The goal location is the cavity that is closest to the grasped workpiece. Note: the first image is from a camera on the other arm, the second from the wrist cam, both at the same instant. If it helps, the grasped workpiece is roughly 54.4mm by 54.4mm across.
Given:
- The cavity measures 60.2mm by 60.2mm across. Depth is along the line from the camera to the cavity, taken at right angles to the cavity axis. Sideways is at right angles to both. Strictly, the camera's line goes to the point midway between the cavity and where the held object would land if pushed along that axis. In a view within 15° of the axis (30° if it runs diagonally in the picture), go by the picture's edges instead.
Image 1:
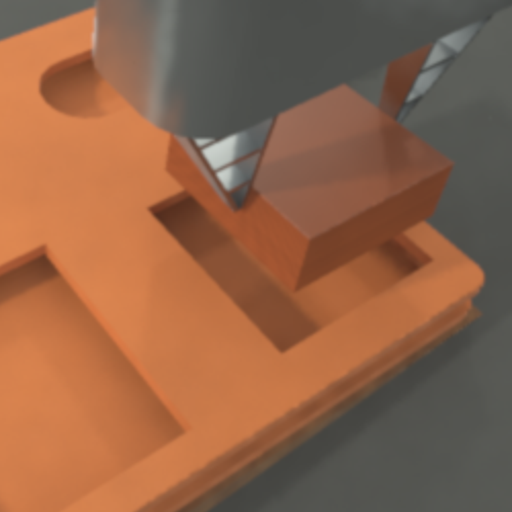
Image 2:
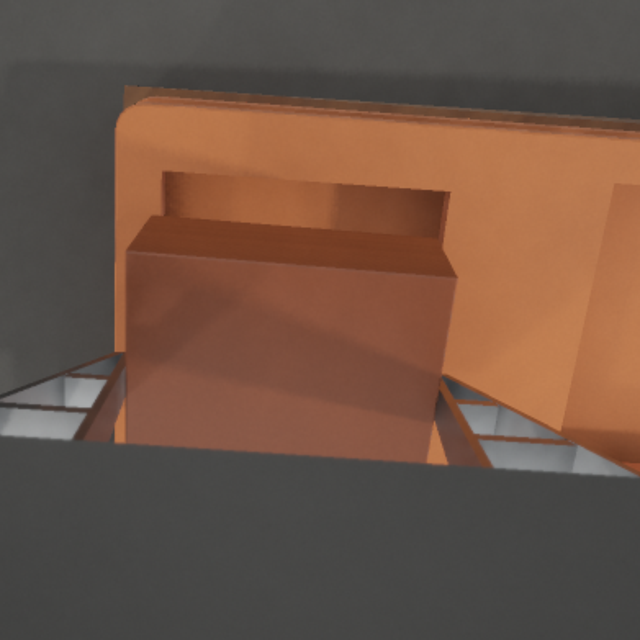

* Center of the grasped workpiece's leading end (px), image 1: [295, 193]
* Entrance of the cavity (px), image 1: [287, 233]
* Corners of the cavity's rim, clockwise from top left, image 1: [146, 208], [291, 137], [434, 260], [281, 353]
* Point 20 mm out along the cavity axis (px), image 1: [301, 187]
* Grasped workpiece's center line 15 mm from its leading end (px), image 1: [306, 154]
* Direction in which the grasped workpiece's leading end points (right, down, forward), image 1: [-0.04, 0.77, 0.64]
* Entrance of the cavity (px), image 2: [295, 315]
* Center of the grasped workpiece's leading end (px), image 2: [283, 353]
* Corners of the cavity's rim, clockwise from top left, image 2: [161, 170], [450, 191], [413, 443], [155, 425]
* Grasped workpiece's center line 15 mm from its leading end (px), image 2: [280, 391]
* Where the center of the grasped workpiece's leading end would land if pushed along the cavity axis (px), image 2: [283, 326]
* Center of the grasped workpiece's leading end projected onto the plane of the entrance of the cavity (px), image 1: [286, 224]

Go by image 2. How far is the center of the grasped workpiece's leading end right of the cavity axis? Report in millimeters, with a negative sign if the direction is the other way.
-3

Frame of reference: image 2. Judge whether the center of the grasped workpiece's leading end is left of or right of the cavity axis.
Left

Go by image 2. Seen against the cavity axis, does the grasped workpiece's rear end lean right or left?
Left

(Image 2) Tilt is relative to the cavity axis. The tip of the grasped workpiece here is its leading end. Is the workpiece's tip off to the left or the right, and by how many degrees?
The right, 2°

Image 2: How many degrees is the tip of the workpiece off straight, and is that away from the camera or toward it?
2°, toward the camera

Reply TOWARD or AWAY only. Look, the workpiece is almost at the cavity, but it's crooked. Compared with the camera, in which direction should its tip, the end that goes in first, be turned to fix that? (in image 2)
AWAY

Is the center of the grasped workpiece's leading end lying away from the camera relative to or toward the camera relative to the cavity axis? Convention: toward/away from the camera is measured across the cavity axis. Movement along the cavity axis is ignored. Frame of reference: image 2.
Away

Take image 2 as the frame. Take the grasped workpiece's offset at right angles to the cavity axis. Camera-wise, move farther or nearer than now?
Nearer
